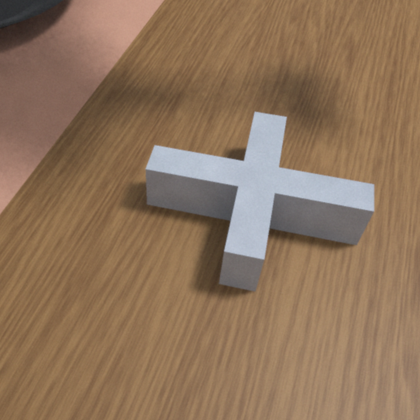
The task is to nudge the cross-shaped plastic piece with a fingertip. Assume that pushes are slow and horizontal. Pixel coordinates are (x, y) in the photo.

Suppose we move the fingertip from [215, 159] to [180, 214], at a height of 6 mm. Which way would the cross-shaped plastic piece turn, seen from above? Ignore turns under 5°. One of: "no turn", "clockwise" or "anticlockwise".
anticlockwise
